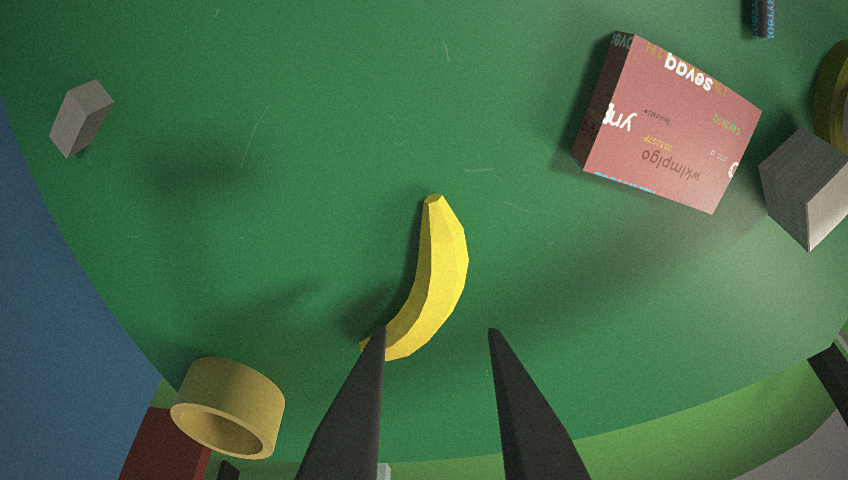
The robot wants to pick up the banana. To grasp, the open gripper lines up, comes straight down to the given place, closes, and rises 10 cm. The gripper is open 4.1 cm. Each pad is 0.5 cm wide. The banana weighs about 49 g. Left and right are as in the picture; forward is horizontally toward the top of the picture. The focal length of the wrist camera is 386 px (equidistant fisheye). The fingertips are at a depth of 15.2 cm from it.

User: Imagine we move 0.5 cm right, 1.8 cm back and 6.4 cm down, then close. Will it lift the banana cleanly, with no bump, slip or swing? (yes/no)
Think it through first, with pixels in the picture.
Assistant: Open fingertips: (405, 266) and (478, 268)
Their height above the table: 0.8 cm
Way in: clear.
The fingers overlap it by 1.7 cm from their tips.
Width at the pads: 2.7 cm
Once gripped, the pads press on it about 5° from head-on.
Weight: about 49 g
Center of mass: (421, 301), 2.5 cm horizontally from the middle of where it's gripped
The pads can hold that.
Answer: yes

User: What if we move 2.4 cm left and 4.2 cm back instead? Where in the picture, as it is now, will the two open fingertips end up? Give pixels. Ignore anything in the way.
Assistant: (343, 386) and (428, 389)

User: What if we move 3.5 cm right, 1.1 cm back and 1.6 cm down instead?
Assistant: (468, 319) and (554, 318)

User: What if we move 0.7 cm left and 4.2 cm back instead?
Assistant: (378, 387) and (464, 388)

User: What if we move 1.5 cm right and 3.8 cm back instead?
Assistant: (424, 383) and (509, 382)
